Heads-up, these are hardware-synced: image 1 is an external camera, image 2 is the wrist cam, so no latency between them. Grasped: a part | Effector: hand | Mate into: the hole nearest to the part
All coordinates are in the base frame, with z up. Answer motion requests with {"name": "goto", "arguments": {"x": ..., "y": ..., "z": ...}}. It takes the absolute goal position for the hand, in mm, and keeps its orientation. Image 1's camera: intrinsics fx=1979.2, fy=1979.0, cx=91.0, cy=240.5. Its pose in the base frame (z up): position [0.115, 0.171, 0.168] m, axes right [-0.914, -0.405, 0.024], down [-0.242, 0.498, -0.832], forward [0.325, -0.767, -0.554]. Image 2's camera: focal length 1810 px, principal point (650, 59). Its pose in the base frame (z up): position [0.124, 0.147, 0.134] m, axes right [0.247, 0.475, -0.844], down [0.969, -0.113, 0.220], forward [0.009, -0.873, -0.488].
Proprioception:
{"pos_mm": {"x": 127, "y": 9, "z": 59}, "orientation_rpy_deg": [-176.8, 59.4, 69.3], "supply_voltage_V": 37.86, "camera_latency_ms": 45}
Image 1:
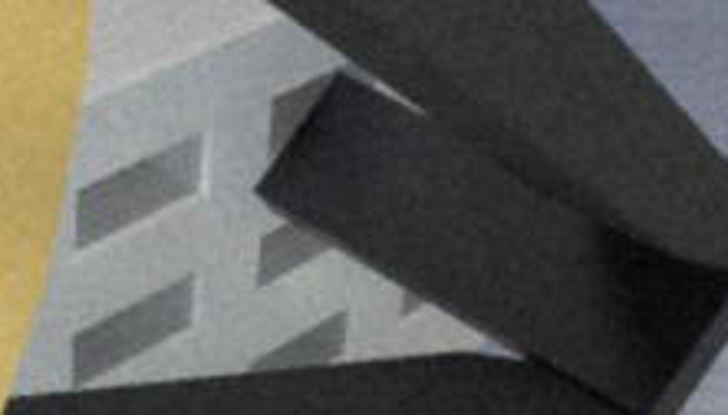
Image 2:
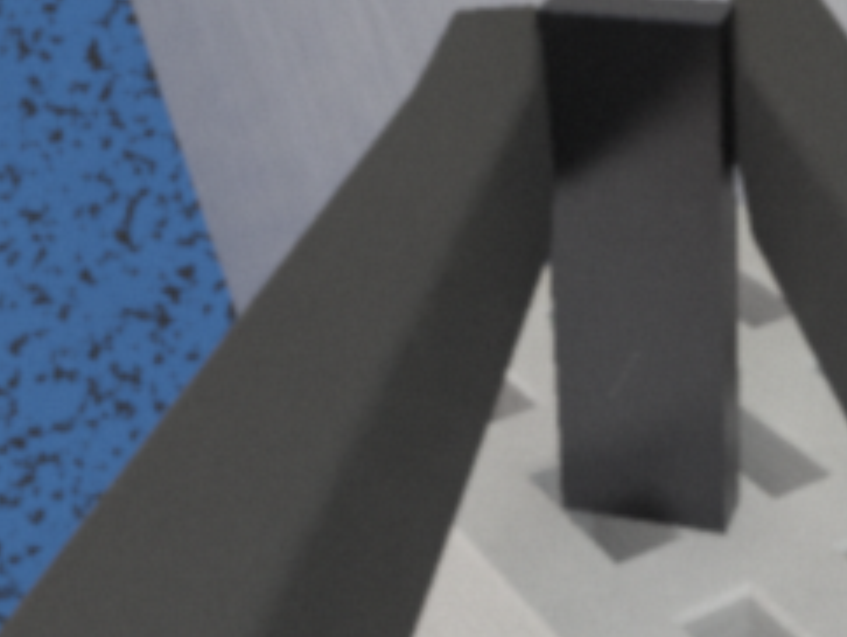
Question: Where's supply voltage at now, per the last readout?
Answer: 37.86 V

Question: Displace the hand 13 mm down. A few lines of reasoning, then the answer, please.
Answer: Now at {"x": 127, "y": 9, "z": 59}
Move by {"x": 0, "y": 0, "z": -13}
x: 127 + 0 = 127
y: 9 + 0 = 9
z: 59 - 13 = 46
Answer: {"name": "goto", "arguments": {"x": 127, "y": 9, "z": 46}}
